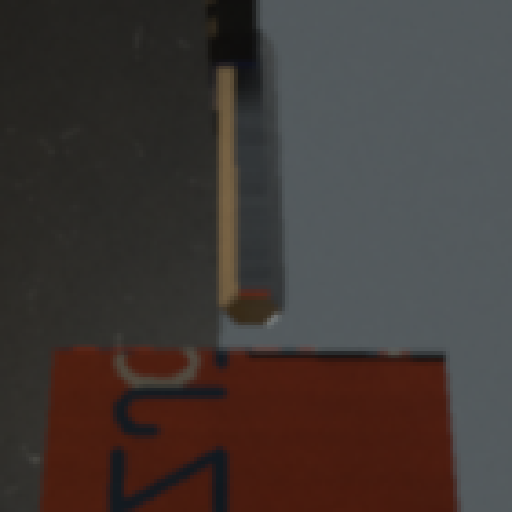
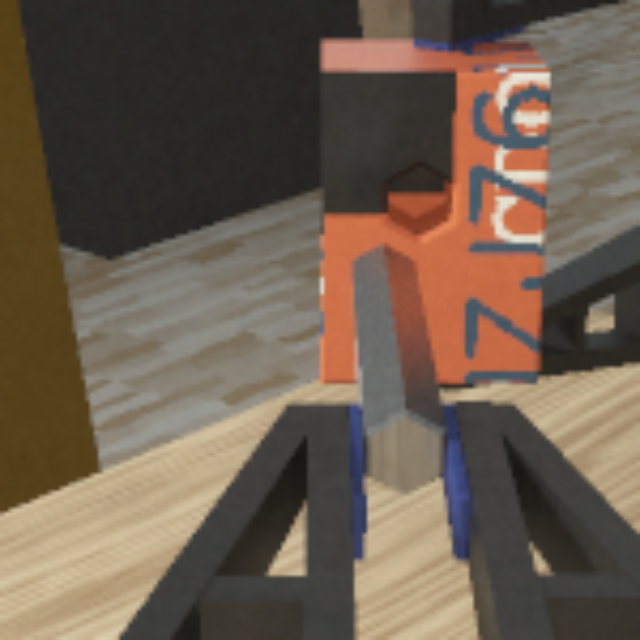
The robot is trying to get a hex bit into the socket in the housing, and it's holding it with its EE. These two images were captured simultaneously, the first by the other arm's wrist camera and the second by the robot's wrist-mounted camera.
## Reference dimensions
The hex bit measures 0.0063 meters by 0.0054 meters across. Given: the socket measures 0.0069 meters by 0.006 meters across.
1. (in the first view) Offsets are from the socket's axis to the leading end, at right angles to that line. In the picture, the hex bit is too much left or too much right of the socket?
Too much left
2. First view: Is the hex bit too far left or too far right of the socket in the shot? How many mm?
Left, 2.4 mm
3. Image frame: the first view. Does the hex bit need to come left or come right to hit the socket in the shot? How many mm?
Right, 2.4 mm
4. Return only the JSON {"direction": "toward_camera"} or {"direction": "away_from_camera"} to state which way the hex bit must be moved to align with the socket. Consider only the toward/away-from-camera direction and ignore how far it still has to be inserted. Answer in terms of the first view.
{"direction": "toward_camera"}
